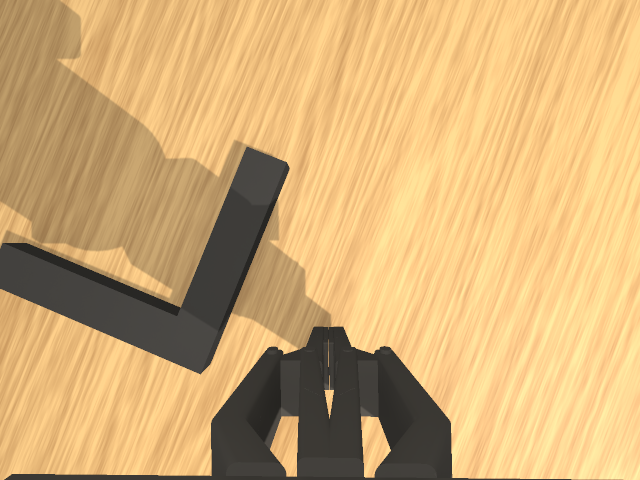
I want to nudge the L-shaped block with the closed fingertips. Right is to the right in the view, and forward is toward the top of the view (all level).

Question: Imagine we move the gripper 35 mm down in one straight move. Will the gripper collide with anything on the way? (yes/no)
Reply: yes

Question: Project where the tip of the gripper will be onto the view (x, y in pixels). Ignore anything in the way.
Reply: [328, 327]

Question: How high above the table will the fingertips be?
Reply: -27 mm

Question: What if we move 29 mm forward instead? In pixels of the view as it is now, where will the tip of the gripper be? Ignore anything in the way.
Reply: [328, 292]

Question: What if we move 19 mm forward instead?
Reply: [328, 311]
